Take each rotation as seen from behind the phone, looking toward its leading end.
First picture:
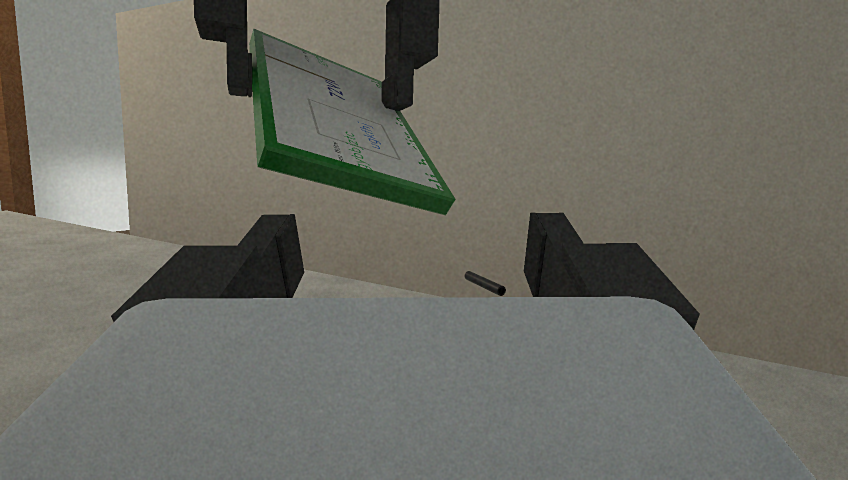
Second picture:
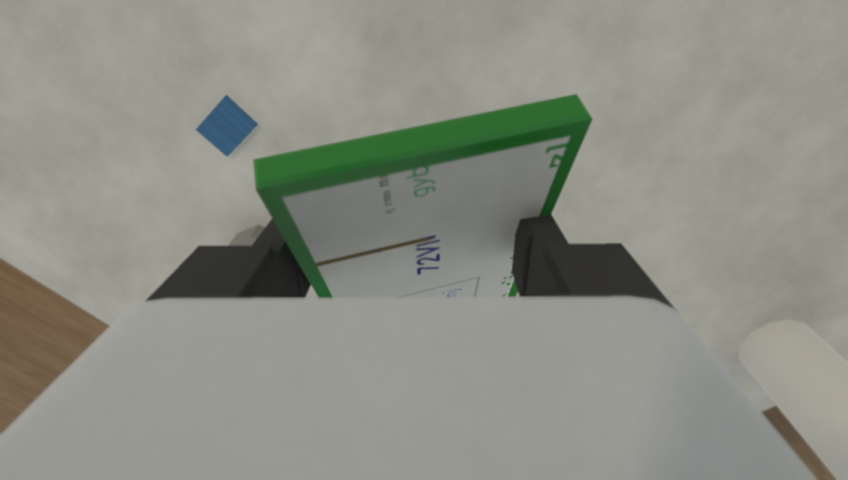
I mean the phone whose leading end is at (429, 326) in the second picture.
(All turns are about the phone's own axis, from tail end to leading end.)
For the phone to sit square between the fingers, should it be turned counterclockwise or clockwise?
clockwise
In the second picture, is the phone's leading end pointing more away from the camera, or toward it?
away
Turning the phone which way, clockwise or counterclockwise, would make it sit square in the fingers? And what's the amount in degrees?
15 degrees clockwise
